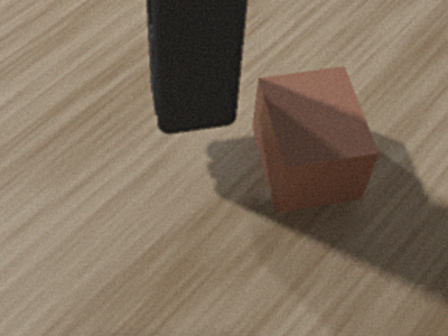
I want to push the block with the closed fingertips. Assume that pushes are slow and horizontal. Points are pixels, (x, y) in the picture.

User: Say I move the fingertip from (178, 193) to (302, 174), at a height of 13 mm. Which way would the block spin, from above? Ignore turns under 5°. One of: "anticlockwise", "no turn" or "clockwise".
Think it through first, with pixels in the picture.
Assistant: In the picture, it goes mostly right.
The center of mass is at (310, 139). Projected to the push's height, it's at (311, 133).
The push's line passes below the center of mass.
Pushing right, below the center of mass, turns it counterclockwise.
Answer: anticlockwise
